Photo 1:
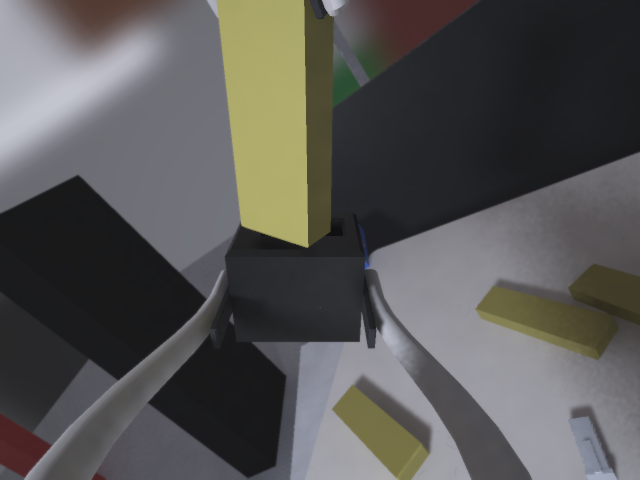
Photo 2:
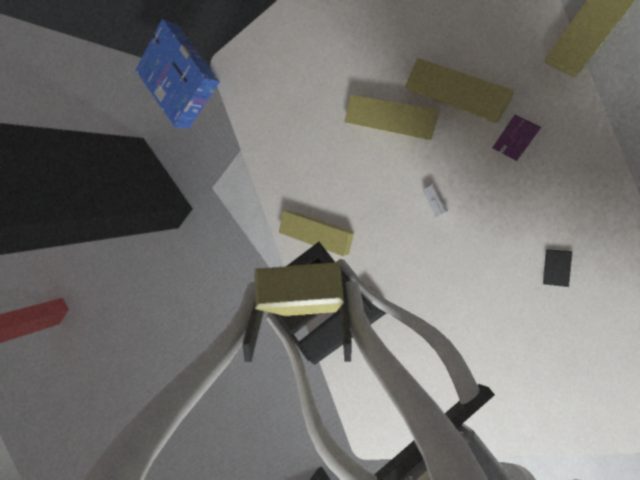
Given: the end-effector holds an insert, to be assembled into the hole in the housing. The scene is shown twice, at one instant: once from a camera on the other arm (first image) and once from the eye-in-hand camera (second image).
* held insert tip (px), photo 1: (285,231)
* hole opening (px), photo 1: (304,226)
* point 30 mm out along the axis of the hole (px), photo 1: (302,142)
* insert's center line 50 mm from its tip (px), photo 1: (277,62)
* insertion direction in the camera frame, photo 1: [0.00, 0.89, 0.46]
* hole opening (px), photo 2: (305,280)
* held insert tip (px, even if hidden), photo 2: (309,302)
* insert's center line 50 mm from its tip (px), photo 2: (304,295)
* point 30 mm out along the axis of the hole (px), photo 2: (302,273)
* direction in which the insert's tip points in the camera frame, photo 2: [0.01, 0.23, 0.97]
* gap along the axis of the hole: 3 mm
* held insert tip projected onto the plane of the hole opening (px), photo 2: (309,302)
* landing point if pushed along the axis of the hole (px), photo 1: (285,241)
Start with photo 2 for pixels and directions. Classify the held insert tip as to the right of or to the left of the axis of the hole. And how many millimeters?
right, 2 mm
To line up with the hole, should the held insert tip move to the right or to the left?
left
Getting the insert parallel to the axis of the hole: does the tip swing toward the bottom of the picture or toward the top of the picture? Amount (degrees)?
0°
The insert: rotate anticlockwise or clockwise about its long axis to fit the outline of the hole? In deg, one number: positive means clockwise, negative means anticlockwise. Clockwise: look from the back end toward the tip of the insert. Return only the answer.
-33
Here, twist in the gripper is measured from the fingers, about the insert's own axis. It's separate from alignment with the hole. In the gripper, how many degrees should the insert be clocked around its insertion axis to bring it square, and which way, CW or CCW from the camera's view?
4° CW
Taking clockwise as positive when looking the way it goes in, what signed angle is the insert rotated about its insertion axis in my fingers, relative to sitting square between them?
-4°
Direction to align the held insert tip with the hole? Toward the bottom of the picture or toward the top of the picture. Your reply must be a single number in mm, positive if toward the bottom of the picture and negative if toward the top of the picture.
-12
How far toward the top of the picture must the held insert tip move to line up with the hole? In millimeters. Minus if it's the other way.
12
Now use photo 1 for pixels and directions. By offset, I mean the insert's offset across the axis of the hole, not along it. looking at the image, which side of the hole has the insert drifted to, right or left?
left
